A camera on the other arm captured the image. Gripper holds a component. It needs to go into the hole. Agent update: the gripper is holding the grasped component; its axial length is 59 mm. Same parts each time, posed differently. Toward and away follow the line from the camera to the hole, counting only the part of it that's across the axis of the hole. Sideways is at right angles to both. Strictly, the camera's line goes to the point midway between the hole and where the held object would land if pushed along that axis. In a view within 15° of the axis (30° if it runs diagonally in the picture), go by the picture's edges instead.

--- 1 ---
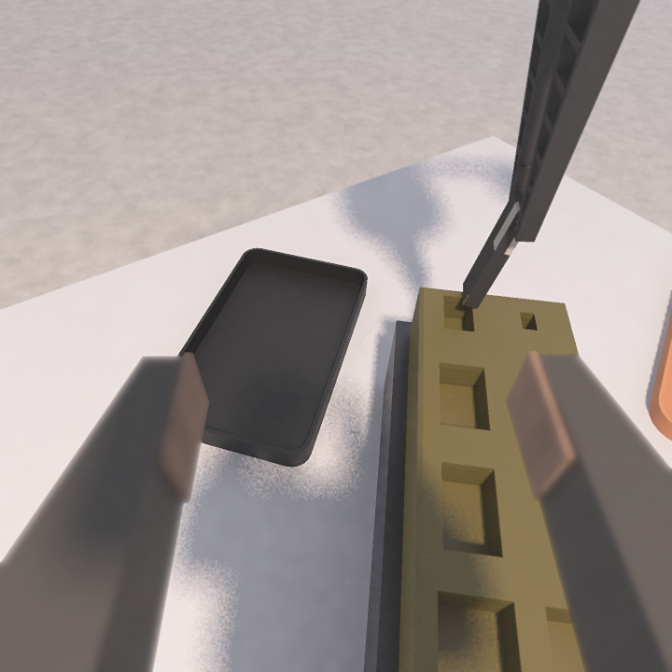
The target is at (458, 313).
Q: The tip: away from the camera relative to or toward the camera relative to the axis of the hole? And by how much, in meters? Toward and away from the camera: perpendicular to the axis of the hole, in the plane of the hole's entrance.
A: Away, 0.0124 m

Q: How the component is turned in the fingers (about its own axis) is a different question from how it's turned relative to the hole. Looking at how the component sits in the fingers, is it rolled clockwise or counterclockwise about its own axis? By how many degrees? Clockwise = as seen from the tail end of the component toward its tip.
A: Clockwise, 2°

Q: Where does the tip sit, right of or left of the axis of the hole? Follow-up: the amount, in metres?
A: Right, 0.0027 m

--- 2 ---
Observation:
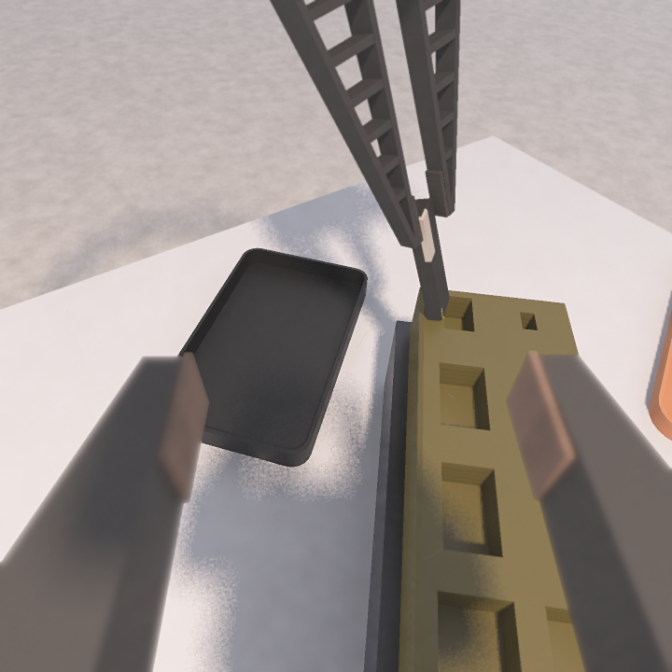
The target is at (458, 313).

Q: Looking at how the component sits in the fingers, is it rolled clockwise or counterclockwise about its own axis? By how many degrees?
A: Counterclockwise, 22°

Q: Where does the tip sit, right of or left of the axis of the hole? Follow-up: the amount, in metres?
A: Left, 0.0096 m

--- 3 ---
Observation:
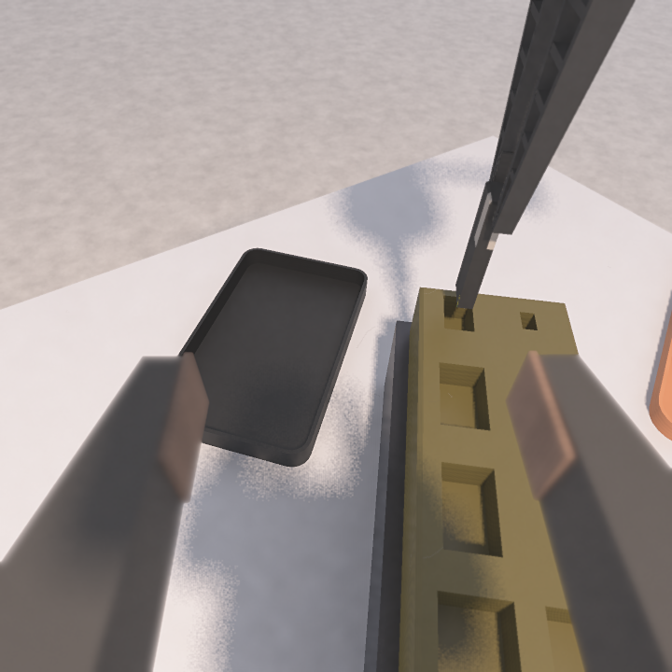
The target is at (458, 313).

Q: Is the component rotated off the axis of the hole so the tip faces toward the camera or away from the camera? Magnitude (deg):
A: 0°

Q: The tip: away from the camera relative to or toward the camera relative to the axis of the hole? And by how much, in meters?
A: 0.0000 m

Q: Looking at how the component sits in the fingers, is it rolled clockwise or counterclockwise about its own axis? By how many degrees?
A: 0°

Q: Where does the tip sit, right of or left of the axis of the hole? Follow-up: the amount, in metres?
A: 0.0000 m
